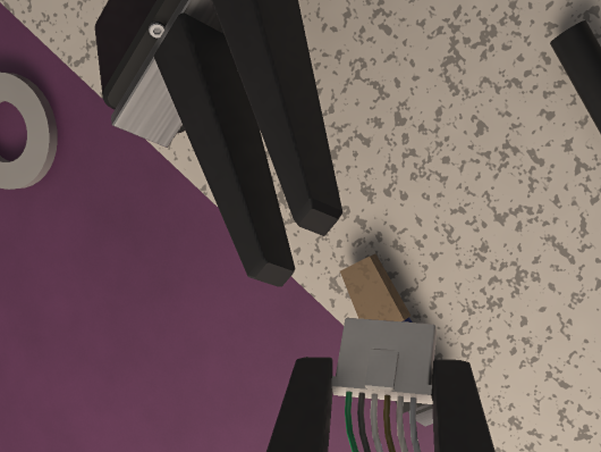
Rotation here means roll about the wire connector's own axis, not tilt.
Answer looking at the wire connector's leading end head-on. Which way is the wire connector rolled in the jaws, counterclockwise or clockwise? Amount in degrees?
Clockwise, 8°

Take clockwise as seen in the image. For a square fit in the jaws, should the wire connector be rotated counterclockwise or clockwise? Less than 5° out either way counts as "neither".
Clockwise

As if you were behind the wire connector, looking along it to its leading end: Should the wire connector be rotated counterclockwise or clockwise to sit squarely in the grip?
Clockwise

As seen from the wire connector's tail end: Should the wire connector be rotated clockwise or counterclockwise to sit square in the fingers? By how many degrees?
Clockwise, 8°
